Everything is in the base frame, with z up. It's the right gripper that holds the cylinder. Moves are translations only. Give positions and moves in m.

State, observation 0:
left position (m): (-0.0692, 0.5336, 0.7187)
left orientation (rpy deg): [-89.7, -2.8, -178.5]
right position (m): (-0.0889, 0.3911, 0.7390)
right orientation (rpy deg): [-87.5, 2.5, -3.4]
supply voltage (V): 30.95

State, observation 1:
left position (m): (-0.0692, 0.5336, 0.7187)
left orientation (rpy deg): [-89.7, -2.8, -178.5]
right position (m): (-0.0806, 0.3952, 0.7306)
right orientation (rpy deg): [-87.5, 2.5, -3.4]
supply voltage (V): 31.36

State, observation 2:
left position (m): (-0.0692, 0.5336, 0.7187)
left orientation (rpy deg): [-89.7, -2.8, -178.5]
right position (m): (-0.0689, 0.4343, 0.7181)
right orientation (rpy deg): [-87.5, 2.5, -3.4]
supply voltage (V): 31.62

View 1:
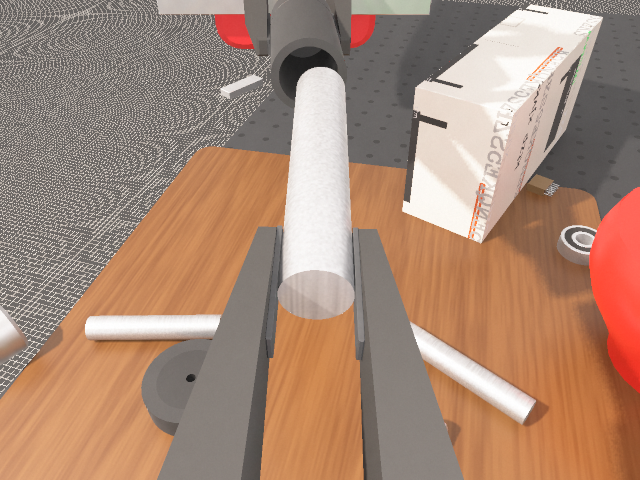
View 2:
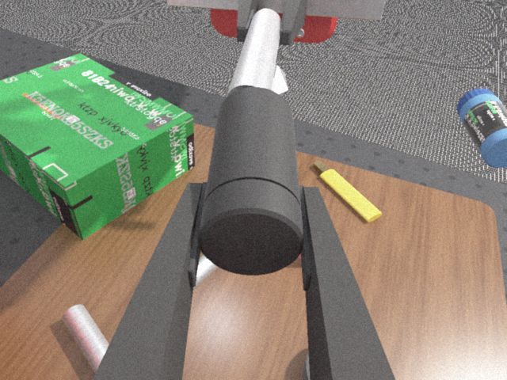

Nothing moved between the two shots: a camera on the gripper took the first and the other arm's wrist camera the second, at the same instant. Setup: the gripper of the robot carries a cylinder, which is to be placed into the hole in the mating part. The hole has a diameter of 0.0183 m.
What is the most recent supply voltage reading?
31.62 V
